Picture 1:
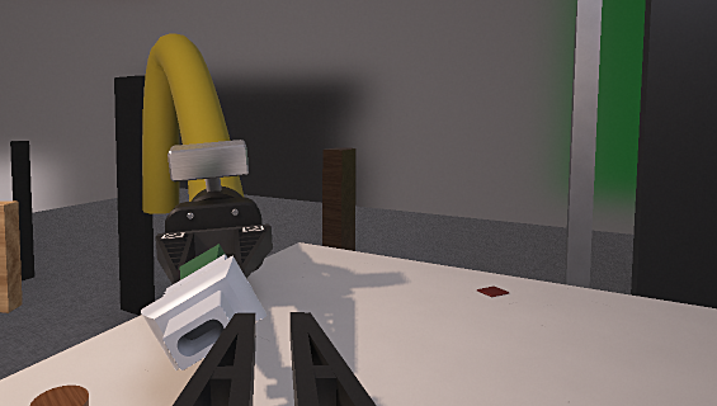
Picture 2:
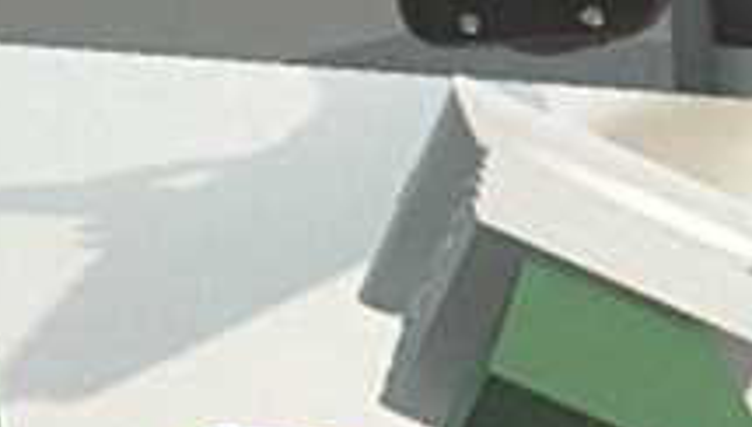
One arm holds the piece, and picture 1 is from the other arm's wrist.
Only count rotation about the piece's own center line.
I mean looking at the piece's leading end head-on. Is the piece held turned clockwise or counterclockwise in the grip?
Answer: counterclockwise
